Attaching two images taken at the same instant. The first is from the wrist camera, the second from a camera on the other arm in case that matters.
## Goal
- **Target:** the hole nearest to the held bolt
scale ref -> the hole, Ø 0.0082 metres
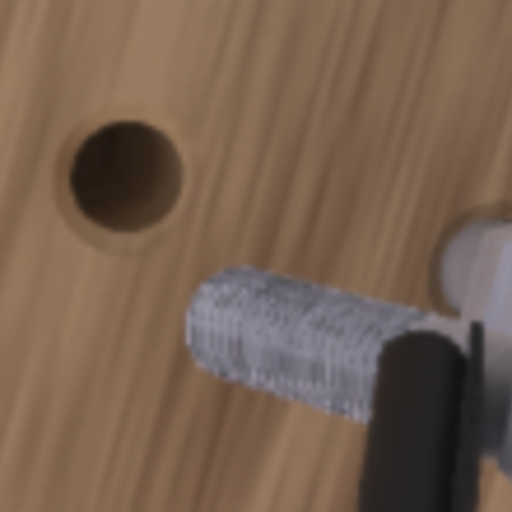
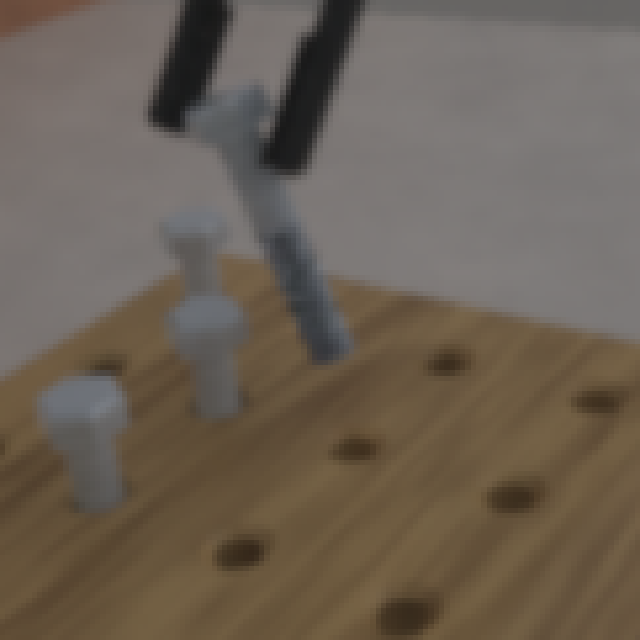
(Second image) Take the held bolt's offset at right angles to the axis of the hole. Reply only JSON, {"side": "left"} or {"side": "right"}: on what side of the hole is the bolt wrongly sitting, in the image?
{"side": "left"}
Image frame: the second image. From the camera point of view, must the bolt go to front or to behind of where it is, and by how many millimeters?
To front, 9.9 mm
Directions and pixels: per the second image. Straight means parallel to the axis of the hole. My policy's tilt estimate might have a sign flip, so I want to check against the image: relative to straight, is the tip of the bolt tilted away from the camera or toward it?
The tip is tilted toward the camera.
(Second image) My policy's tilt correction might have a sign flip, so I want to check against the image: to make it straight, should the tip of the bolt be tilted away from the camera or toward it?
The tip should be tilted away from the camera.
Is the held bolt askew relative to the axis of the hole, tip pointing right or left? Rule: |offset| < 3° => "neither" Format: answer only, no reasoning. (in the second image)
Right
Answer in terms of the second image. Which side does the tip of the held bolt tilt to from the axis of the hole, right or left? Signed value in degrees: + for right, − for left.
17
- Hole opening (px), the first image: [131, 179]
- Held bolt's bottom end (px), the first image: [232, 322]
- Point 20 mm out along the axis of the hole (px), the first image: [186, 216]
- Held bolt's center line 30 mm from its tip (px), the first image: [479, 391]
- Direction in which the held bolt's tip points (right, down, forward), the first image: [-0.62, -0.08, 0.78]
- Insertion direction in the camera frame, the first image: [-0.35, -0.10, 0.93]
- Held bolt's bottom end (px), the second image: [334, 354]
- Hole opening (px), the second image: [352, 443]
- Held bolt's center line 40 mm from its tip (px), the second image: [239, 140]
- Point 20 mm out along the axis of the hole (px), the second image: [341, 336]
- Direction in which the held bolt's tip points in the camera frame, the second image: [0.39, 0.88, 0.28]
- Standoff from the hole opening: 1.13 cm
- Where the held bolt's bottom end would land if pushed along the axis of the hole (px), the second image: [340, 412]
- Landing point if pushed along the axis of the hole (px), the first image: [199, 296]
